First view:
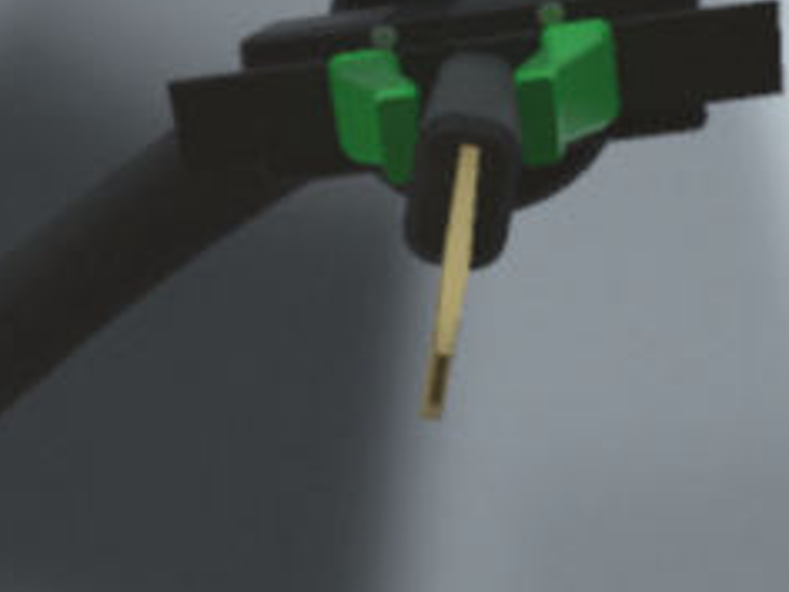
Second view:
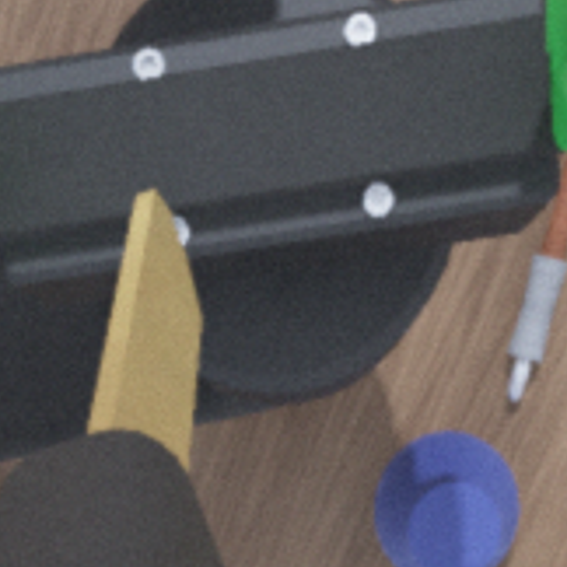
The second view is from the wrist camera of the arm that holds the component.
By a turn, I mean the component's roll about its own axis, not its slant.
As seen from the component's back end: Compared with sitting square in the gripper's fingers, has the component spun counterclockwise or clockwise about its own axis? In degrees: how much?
counterclockwise, 18°
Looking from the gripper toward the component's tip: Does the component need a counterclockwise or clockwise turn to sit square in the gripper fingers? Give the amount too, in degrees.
clockwise, 18°
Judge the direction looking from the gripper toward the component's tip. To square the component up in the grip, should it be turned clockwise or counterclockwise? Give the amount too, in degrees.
clockwise, 18°
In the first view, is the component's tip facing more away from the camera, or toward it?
toward
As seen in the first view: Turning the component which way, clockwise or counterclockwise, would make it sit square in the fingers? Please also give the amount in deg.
counterclockwise, 18°
